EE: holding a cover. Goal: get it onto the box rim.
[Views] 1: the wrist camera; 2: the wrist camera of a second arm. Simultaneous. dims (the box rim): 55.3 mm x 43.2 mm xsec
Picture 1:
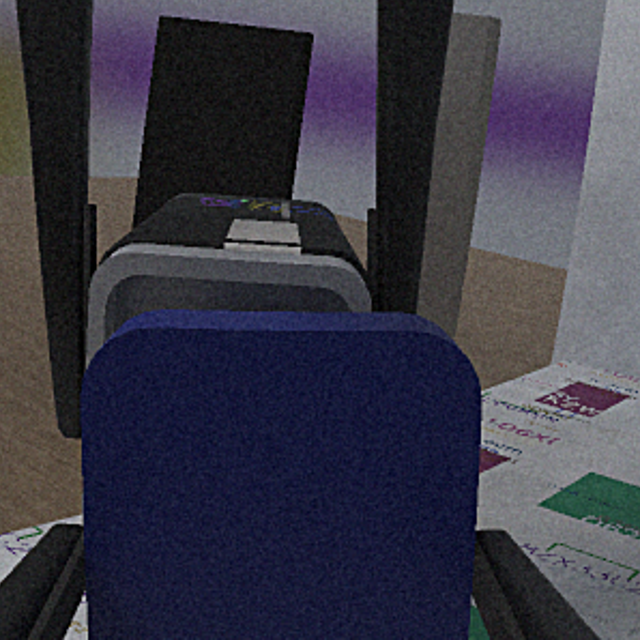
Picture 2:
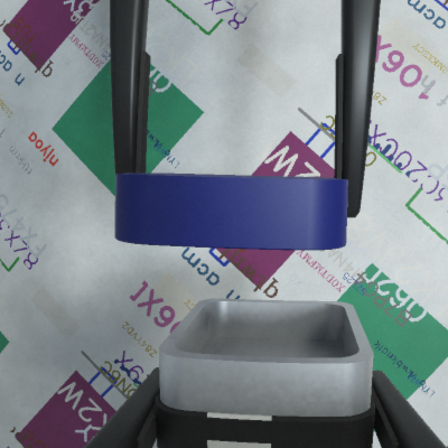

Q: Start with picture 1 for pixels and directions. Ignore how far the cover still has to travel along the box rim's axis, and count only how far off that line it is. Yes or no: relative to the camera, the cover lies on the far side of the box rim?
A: Yes
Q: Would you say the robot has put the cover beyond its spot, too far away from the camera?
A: Yes
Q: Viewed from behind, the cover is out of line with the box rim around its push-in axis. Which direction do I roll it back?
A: Clockwise
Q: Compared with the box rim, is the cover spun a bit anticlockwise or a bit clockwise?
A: anticlockwise
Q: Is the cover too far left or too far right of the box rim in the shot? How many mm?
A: Right, 9 mm
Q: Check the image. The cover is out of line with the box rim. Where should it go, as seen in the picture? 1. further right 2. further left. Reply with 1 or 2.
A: 2
